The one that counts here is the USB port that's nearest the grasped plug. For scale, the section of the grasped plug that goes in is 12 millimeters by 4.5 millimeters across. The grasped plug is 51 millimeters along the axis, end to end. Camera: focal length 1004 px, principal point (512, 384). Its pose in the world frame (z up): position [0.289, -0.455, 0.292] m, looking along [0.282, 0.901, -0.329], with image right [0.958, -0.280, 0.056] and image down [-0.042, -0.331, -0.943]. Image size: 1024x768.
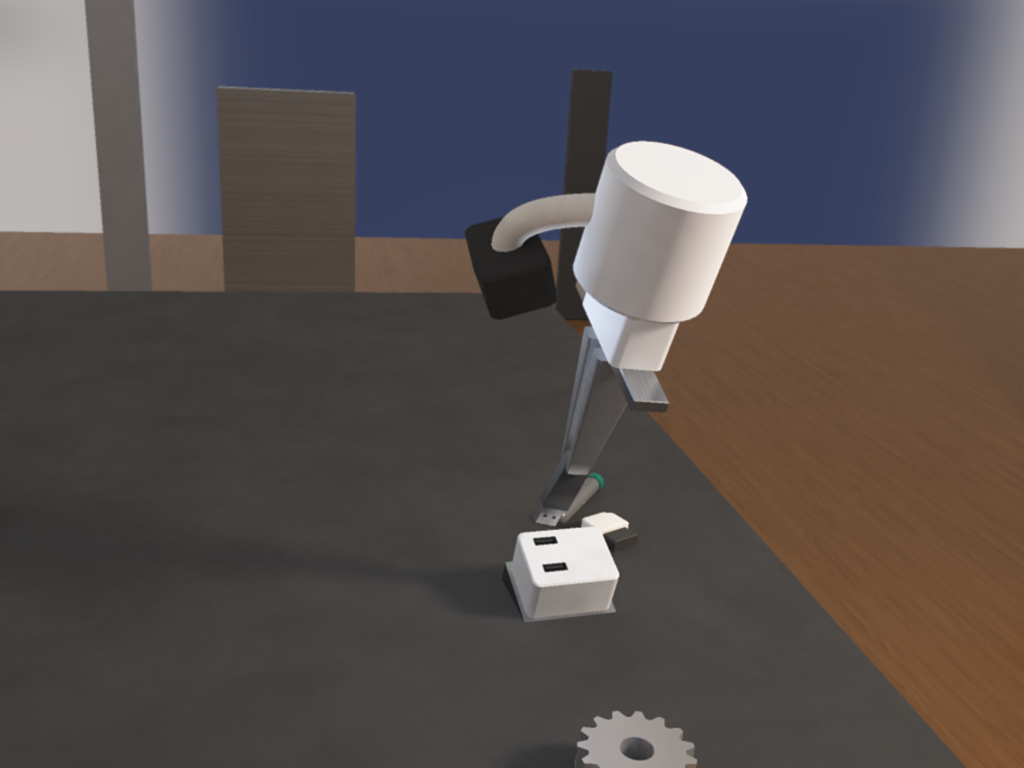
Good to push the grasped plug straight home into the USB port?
Not yet. Tilt the grasped plug's tail end 14° left and 9° to the near side, pivoting on its tip. Twist it 4° counterclockwise, as seen from its tail end. Move the grasped plug 3.0 mm right and 1.1 mm to the far side. Then slide it straight in.
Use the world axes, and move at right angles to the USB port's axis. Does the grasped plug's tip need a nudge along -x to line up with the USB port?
No
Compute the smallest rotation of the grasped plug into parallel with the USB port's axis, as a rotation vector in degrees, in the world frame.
[2, -16, -5]
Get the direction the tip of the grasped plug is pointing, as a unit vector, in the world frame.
[-0.28, 0.27, -0.92]
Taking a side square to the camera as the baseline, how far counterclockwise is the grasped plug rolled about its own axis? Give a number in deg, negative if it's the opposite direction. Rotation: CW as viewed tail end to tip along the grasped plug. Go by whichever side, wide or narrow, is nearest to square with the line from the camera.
32
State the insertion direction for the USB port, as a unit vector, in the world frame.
[0.00, 0.32, -0.95]
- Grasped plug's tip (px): (544, 521)
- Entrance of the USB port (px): (545, 540)
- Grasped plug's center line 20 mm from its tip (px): (560, 493)
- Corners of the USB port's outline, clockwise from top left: (532, 538), (555, 536), (557, 543), (535, 545)
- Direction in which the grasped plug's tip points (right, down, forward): [-0.40, 0.79, 0.46]
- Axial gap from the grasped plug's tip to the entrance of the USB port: 14.9 mm
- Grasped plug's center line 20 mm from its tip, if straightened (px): (550, 494)
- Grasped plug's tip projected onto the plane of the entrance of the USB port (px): (539, 541)
